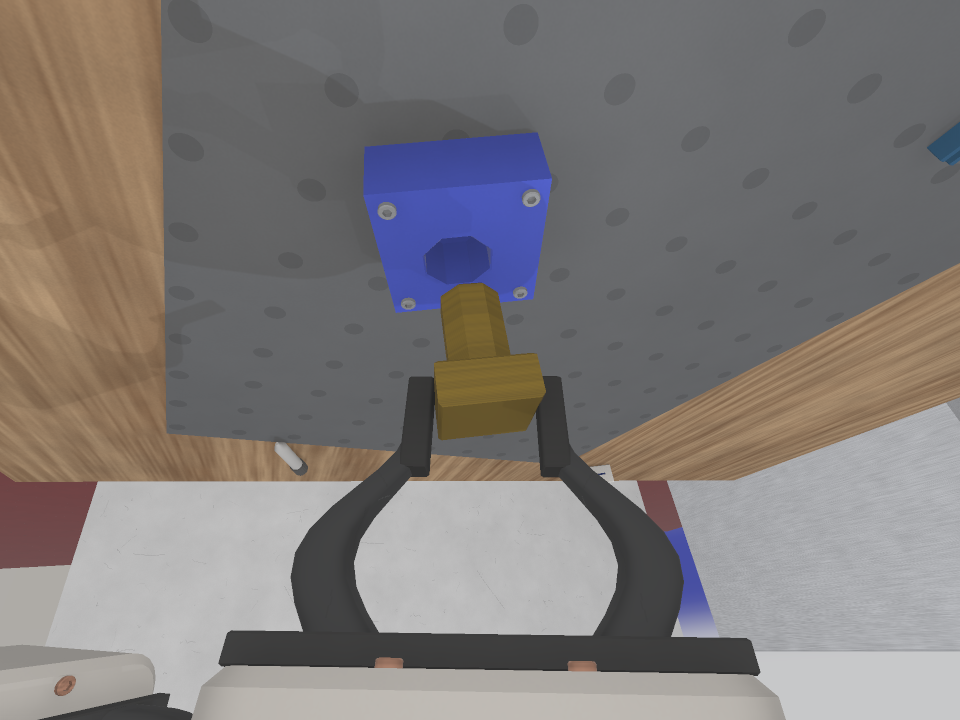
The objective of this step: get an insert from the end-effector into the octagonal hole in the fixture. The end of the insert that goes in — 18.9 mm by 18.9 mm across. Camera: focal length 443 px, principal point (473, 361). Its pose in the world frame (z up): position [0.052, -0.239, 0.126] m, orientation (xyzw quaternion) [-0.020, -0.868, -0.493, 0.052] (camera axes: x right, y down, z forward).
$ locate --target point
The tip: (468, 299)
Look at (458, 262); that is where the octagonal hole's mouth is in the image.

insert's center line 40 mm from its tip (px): (486, 410)
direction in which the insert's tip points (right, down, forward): [-0.14, -0.88, 0.46]
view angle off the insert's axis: 54°
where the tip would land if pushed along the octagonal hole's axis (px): (464, 274)

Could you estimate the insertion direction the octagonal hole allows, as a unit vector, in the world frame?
[0.00, 0.00, -1.00]

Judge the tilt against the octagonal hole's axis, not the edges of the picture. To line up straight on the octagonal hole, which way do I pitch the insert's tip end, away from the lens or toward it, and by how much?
Away from the lens, 3°

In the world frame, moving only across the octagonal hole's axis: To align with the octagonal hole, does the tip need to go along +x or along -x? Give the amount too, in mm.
+x, 2.3 mm

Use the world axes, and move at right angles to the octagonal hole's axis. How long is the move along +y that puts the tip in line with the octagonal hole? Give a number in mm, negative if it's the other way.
-5.9

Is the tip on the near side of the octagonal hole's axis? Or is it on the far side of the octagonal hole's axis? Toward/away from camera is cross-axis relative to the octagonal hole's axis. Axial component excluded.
far side

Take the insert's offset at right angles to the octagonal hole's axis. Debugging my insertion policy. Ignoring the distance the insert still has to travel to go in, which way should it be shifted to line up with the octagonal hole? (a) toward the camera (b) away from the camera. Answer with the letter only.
a

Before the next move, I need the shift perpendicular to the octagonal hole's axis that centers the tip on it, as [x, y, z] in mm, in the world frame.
[2.3, -5.9, 0.0]

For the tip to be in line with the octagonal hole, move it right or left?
left

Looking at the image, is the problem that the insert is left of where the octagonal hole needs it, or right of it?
It's right of it.

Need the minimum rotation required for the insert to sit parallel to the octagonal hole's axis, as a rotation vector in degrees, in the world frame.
[3, 2, 0]
